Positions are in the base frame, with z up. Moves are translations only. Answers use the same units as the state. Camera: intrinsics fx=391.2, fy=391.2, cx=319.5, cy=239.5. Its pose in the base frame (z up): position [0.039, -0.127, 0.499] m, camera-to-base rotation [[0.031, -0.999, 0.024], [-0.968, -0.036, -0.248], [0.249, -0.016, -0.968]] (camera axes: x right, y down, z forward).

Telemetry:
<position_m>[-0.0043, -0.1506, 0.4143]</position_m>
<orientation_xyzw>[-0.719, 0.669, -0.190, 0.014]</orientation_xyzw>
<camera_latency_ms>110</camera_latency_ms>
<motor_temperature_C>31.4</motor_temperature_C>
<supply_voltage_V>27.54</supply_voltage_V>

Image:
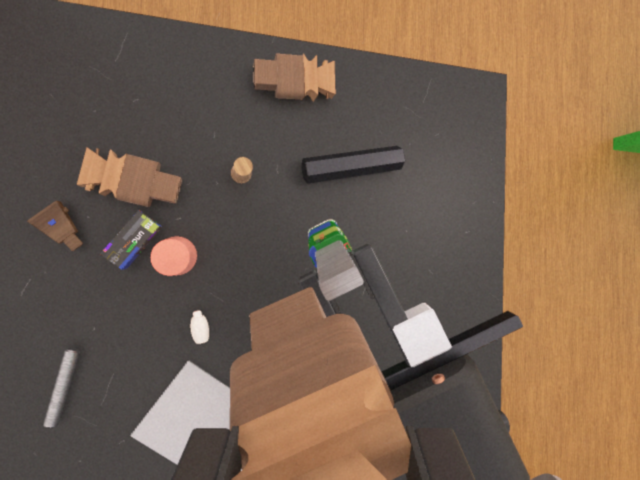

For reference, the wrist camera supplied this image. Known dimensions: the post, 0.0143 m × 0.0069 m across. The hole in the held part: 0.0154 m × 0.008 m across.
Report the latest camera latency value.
110 ms
